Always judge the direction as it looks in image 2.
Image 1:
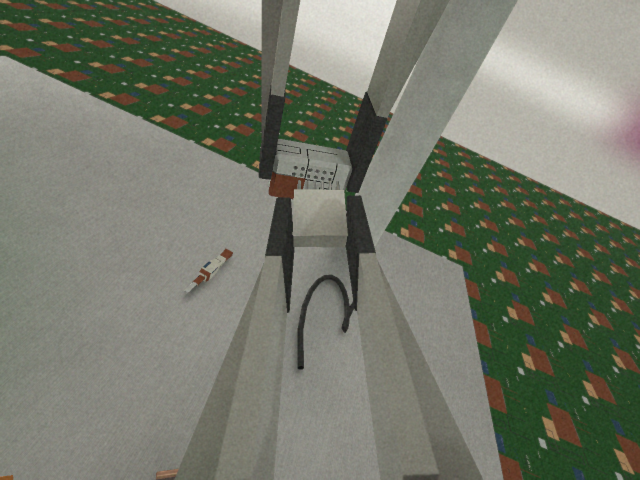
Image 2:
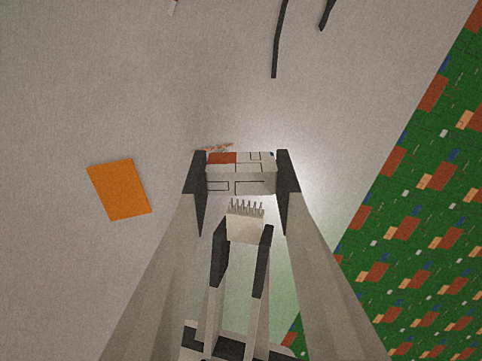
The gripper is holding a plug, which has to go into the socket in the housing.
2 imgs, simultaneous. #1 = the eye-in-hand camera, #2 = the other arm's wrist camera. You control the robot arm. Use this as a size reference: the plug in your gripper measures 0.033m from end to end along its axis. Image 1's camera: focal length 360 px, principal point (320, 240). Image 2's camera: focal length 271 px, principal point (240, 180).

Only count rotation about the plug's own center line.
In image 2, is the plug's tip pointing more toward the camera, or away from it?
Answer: toward
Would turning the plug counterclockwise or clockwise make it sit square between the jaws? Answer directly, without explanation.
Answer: clockwise
